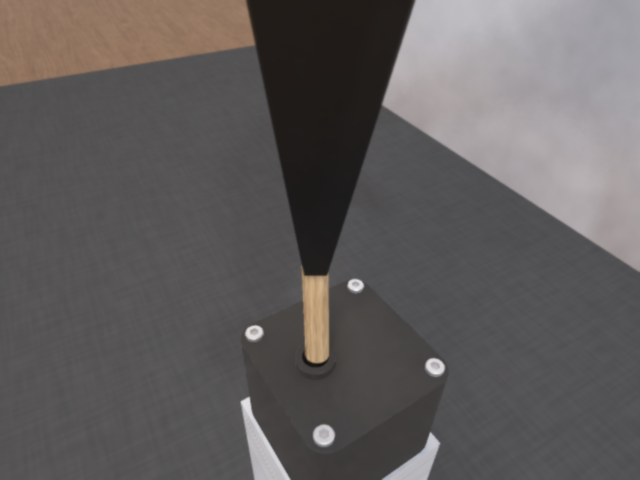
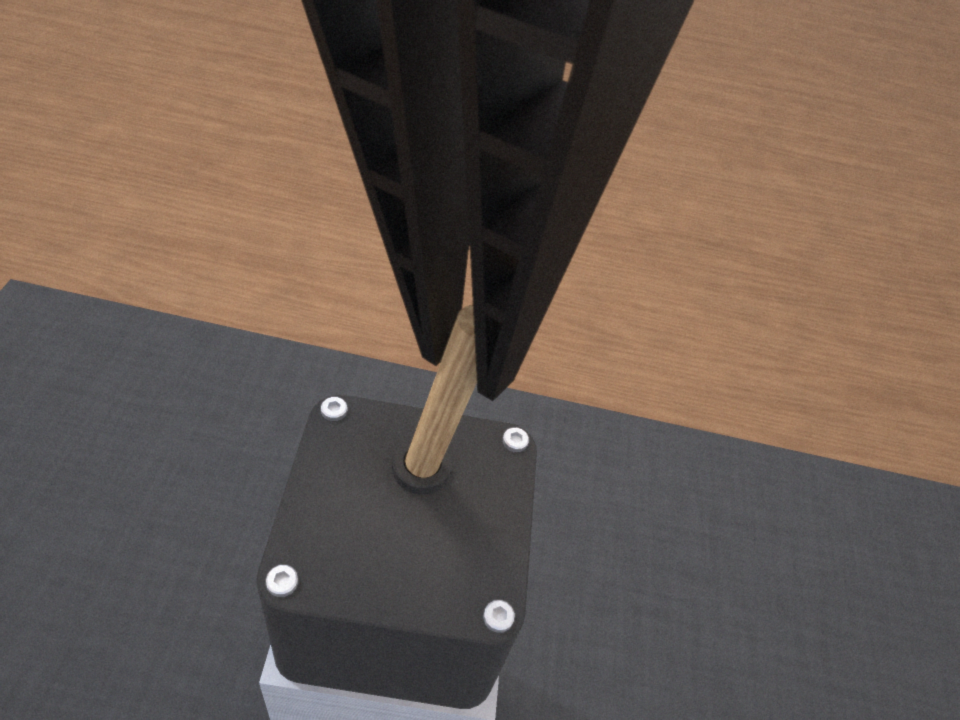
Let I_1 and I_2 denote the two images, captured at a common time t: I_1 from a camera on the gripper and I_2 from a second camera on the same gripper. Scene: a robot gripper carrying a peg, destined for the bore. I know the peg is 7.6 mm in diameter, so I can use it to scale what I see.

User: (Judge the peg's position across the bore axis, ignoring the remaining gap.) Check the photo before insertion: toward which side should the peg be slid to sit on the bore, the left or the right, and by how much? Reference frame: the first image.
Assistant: The left, 1 mm
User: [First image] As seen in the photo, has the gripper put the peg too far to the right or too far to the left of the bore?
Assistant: It has put it too far to the right.
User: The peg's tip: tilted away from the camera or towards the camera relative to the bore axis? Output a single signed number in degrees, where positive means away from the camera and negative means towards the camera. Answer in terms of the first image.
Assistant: -8
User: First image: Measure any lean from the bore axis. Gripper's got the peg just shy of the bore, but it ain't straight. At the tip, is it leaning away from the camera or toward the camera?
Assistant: Toward
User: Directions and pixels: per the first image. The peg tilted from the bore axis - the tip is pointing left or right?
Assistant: right
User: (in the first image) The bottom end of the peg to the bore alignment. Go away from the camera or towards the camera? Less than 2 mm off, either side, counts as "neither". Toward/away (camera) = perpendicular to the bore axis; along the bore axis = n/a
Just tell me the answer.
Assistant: neither
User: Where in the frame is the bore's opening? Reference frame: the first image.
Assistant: [315, 356]
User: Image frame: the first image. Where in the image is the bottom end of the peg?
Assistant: [317, 354]
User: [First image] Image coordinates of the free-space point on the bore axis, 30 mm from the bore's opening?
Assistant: [315, 291]
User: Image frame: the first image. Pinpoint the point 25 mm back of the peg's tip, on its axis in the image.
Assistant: [315, 293]
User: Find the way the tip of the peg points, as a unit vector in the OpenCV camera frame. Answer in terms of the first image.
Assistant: [0.01, 0.84, 0.54]
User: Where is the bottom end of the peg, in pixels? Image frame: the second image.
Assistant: [422, 462]
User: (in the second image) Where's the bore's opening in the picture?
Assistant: [422, 460]
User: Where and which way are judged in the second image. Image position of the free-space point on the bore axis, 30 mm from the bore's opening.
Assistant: [434, 377]
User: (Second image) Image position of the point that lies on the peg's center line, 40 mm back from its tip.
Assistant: [464, 358]
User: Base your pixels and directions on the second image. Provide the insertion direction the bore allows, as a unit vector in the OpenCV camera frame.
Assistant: [-0.13, 0.64, 0.75]
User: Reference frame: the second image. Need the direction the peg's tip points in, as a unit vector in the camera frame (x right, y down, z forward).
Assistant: [-0.25, 0.58, 0.78]
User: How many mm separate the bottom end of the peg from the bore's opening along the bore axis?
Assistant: 1 mm
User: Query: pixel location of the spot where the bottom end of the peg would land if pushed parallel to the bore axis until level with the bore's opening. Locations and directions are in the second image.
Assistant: [422, 463]
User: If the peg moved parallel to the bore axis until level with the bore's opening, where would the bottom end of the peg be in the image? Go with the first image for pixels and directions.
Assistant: [317, 355]
